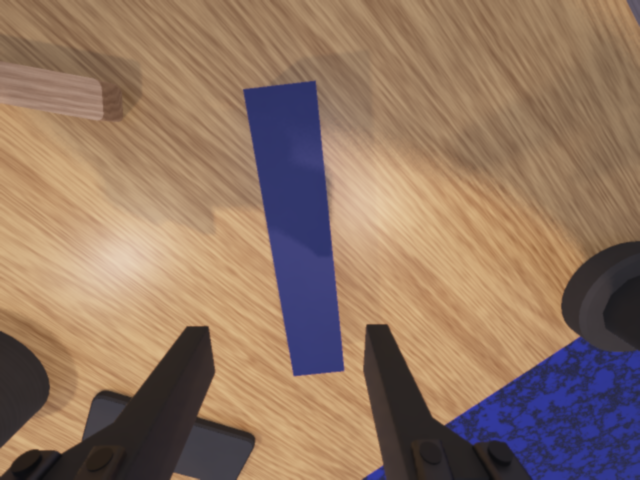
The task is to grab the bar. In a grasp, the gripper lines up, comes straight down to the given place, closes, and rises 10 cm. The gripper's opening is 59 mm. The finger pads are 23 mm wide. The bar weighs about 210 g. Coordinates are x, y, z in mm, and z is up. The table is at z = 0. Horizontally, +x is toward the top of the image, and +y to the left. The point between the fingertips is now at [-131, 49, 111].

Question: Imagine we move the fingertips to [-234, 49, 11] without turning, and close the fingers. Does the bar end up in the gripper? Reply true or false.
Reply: false

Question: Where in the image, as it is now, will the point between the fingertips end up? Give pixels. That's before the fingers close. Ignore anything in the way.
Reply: [303, 367]

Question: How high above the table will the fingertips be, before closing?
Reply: 11 mm

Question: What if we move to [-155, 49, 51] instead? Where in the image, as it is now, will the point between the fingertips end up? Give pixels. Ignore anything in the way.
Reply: [298, 313]

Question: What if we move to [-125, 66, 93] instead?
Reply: [253, 309]

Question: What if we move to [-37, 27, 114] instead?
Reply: [357, 71]

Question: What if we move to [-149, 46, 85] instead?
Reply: [300, 343]

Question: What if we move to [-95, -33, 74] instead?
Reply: [465, 231]

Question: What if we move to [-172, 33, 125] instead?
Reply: [332, 459]

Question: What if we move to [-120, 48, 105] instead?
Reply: [291, 315]
